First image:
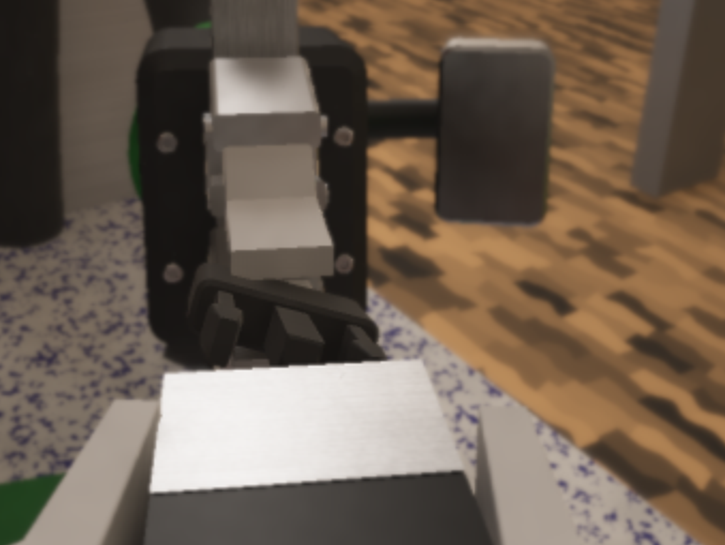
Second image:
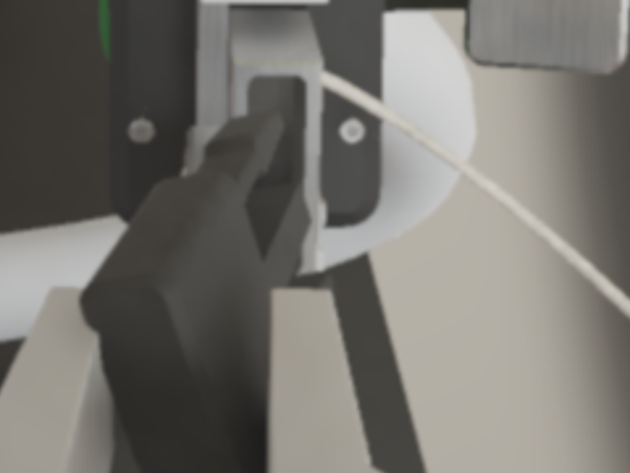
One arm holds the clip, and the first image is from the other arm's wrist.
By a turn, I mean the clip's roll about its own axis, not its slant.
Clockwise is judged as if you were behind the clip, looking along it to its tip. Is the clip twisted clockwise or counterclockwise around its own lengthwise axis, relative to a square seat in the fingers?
Counterclockwise

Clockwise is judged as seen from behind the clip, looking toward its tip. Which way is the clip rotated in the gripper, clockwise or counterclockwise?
Counterclockwise

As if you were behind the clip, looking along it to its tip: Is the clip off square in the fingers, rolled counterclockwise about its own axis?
Yes

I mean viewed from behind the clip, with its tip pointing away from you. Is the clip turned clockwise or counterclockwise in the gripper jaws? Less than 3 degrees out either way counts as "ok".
Counterclockwise
